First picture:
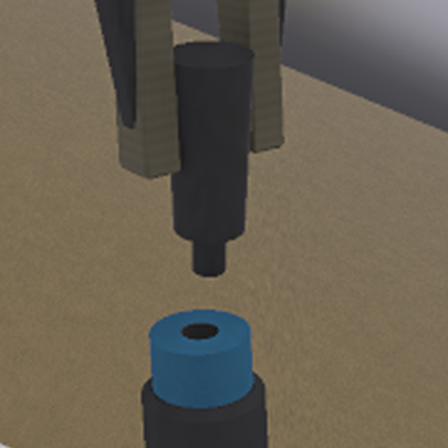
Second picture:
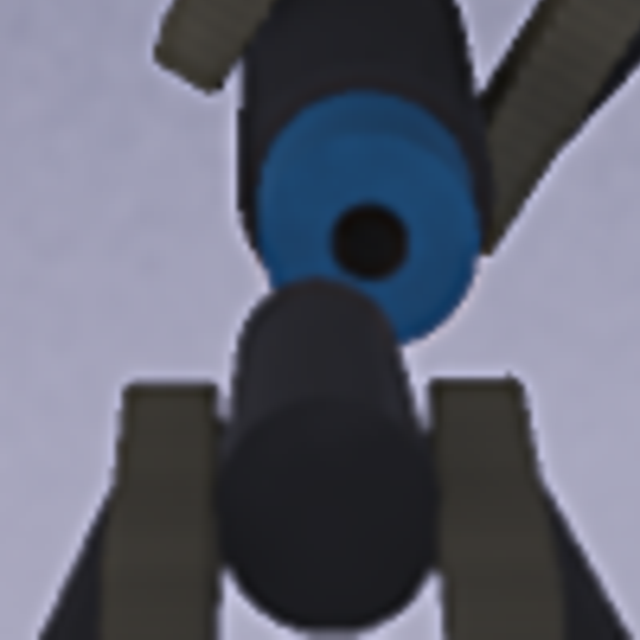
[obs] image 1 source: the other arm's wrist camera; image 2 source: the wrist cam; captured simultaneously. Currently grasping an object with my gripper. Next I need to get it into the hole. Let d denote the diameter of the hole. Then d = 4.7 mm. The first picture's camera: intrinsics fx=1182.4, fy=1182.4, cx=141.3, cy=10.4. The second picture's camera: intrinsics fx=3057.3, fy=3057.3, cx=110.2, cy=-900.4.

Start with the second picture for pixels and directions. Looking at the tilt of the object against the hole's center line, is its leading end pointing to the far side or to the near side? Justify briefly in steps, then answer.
Leading end at x=316, y=329
20 mm back along its center line: x=324, y=450
If it were straight, that would be at x=322, y=497
The difference has a component of 45.5 px to the near side
At about 19.82 px/mm, that's 45.5 / 19.82 = 2.3 mm
Its back end leans asin(2.3 / 20) = 7° that way, so its leading end points to the far side
Answer: Far side
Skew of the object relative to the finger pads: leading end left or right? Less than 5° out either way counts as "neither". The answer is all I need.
neither
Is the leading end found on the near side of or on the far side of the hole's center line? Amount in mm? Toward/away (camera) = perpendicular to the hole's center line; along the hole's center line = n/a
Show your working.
The second picture: leading end at x=316, y=329, hole at x=369, y=242
The first picture: leading end at x=208, y=269, hole at x=199, y=331
Let g be the gap along the axis, d the offset away from the second picture's camera, and s the offset to the right in the second picture
s ≈ -3.3 mm
In the second picture it looks 4.4 mm out along the axis: 0.37 g + 0.93 d + 0.02 s = 4.4
In the first picture it looks 7.6 mm out along the axis: 0.9 g + 0.36 d - 0.23 s = 7.6
Solving: g = 6.8 mm, d = 2.1 mm
Answer: 2.1 mm to the far side
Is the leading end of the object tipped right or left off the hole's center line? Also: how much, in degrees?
1° left
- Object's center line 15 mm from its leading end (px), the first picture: x=209, y=161
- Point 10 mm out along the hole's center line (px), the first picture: x=195, y=256
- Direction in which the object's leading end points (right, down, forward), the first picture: [0.01, 0.96, 0.28]
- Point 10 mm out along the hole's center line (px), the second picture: x=375, y=313
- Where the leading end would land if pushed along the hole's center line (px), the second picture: x=314, y=281
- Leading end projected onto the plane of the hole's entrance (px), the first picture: x=211, y=318
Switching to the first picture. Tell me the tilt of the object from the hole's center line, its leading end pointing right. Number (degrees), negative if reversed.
-3
